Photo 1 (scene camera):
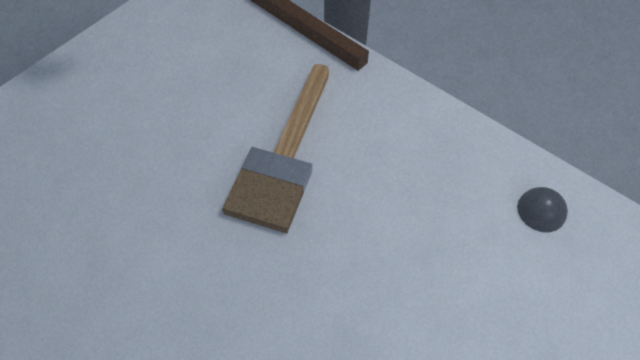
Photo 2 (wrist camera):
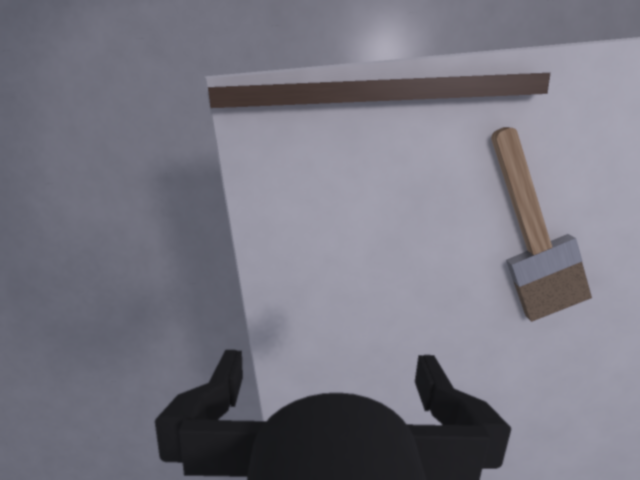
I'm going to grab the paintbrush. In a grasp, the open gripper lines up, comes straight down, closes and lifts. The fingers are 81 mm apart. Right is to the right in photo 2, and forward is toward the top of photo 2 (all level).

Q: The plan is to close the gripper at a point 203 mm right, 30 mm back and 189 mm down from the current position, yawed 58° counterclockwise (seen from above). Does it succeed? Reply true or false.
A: false
